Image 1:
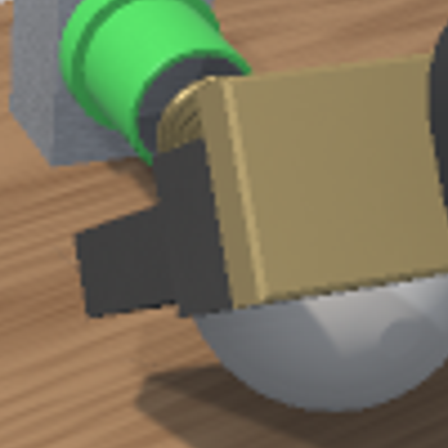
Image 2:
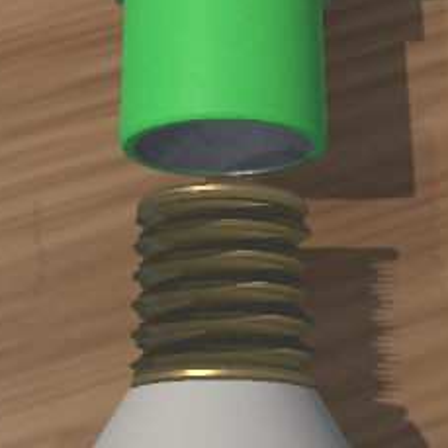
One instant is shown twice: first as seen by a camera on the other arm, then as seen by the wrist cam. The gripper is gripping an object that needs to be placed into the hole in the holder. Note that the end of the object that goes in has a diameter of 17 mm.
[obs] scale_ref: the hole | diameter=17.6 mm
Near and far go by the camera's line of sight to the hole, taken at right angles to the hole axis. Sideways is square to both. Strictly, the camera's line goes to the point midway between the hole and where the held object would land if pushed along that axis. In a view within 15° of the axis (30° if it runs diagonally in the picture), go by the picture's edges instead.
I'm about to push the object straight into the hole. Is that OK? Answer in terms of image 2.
Yes. It's lined up and straight, so guide it straight in.

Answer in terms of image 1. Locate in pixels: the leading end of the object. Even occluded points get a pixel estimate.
(209, 127)

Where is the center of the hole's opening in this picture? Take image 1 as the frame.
(194, 111)

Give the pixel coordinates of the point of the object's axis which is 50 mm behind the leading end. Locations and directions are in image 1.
(371, 307)

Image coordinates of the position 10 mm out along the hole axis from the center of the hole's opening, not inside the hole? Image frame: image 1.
(223, 142)

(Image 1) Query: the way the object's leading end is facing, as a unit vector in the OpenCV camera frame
[-0.33, -0.48, 0.82]

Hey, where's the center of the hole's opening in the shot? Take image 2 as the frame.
(223, 149)

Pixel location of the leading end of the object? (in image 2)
(223, 203)

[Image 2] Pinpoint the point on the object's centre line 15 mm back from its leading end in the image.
(222, 370)

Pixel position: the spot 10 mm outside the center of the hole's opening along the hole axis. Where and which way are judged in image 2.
(223, 254)

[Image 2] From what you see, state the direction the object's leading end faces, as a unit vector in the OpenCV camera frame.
[0.01, -0.88, 0.48]

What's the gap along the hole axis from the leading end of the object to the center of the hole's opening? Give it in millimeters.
5.3 mm

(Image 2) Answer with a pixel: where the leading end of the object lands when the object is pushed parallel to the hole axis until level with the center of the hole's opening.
(223, 149)

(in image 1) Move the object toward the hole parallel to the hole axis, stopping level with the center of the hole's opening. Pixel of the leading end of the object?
(194, 110)
